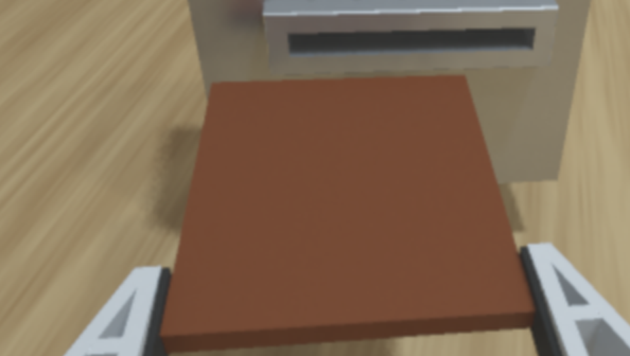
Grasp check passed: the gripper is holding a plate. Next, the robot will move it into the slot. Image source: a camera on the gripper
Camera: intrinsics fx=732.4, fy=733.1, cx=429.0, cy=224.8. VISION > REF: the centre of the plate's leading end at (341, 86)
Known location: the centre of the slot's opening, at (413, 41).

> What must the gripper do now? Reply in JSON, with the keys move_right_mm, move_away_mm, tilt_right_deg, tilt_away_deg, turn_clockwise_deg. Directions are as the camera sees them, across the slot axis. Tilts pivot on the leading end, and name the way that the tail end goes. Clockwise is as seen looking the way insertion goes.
{"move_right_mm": 22.0, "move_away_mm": -4.1, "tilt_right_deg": 0, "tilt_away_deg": 0, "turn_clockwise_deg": 0}
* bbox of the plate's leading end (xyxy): [211, 74, 465, 98]
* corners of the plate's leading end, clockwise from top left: (211, 81), (465, 74), (463, 90), (214, 98)
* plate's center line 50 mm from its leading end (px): (346, 201)
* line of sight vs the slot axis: 27.9°
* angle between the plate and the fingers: 0.3°
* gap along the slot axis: 12.5 mm
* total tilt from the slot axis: 0.3°
